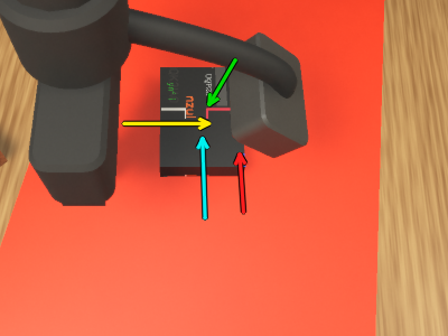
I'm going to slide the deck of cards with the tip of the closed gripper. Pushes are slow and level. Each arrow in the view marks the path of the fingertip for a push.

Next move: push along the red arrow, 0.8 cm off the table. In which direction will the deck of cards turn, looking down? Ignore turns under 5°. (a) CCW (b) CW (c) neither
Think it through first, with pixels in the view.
The push goes from (243, 212) to (239, 154).
In the view, it goes mostly up.
The center of mass is at (200, 120).
The push's line passes right of the center of mass.
Pushing up, right of the center of mass, turns it counterclockwise.
Answer: a
